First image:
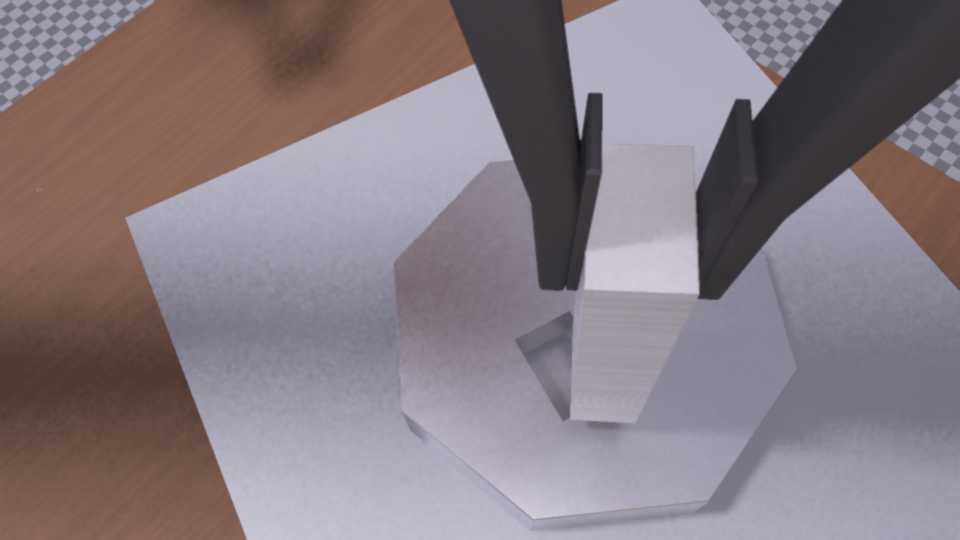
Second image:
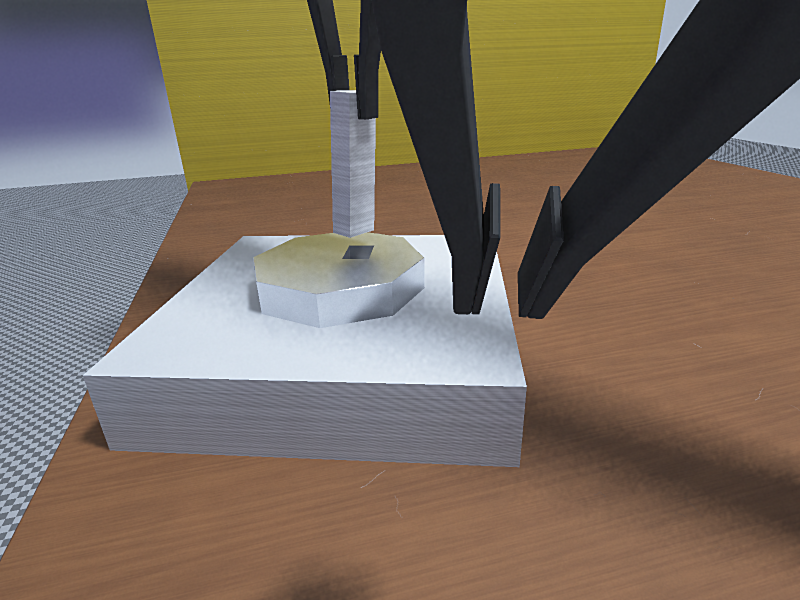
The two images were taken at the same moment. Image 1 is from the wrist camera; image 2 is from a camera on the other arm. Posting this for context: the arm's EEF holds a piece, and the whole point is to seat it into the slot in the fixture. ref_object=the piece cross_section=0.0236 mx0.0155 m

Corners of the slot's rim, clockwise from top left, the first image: [514, 339], [569, 310], [620, 390], [562, 421]
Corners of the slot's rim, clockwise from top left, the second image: [349, 245], [374, 245], [368, 258], [342, 258]
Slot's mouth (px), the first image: [566, 364]
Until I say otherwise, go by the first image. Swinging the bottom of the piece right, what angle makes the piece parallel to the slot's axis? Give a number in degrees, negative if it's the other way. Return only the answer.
-2
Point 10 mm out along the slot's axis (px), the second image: [357, 237]
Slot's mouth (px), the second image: [358, 251]
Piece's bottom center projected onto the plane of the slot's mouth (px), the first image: [598, 387]
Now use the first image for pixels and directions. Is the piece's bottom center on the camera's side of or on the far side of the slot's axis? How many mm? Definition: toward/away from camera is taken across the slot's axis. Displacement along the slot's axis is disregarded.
Camera's side, 3 mm
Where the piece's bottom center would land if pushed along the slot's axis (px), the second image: [355, 247]
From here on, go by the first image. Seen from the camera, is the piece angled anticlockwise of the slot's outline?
No
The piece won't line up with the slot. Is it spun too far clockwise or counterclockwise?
It's spun 33° too far clockwise.
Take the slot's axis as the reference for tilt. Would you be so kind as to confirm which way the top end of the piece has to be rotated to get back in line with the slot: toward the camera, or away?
Away
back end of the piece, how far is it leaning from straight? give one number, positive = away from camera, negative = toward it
-3°
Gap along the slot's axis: 11 mm
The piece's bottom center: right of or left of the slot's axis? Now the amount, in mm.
Right, 10 mm
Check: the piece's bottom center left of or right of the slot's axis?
Right
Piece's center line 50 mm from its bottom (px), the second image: [353, 154]
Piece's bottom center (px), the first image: [603, 374]
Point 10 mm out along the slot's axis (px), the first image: [569, 351]
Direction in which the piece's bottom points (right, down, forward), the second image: [-0.04, 0.90, 0.43]
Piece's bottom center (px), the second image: [353, 231]
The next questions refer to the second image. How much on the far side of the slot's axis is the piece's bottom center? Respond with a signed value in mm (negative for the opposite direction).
10
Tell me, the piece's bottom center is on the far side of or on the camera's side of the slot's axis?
Far side
